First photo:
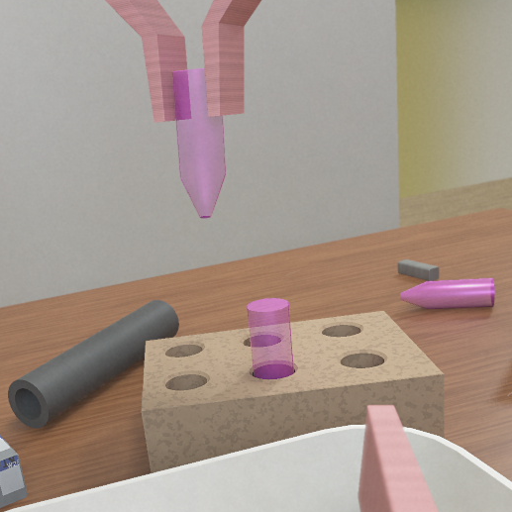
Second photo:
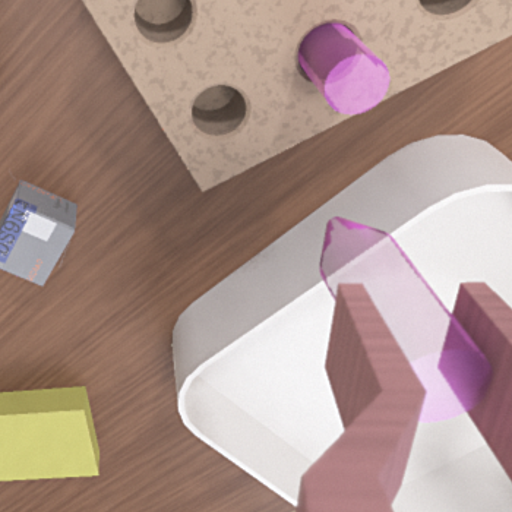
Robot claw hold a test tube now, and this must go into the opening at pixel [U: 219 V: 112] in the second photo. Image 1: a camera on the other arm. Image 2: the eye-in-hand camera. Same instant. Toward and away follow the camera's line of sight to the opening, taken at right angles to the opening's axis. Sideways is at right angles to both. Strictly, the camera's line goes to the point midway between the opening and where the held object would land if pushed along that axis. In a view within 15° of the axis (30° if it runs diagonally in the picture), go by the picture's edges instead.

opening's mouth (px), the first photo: (185, 380)
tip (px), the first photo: (205, 217)
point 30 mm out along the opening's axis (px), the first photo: (177, 316)
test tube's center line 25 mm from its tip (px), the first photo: (201, 151)
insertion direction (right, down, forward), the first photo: [0.14, 0.93, 0.35]
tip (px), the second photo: (335, 224)
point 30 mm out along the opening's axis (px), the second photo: (231, 150)
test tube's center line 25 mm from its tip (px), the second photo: (375, 286)
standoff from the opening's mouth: 72.4 mm
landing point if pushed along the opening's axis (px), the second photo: (276, 111)
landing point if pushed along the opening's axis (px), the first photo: (224, 384)
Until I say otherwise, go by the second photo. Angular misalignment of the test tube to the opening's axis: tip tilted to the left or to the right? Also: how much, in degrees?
3.0° left
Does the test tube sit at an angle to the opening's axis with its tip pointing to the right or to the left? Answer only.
left
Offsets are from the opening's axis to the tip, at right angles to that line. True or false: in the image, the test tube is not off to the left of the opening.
True
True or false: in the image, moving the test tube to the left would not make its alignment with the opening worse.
True
